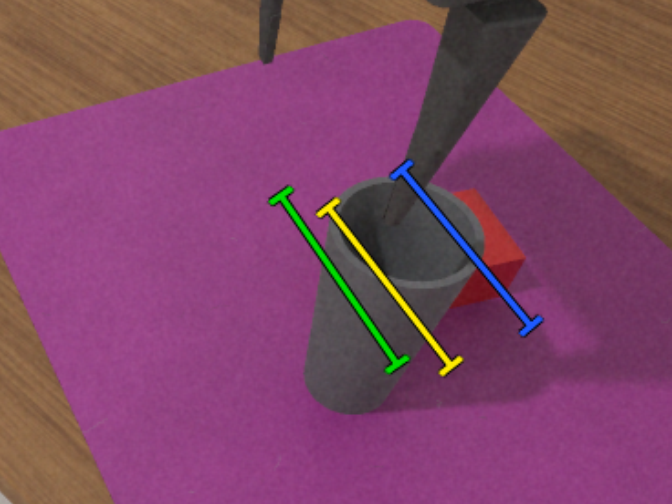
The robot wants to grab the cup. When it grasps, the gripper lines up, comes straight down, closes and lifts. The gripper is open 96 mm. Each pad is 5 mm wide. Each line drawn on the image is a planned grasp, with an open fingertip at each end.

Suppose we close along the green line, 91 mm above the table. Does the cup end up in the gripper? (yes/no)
no
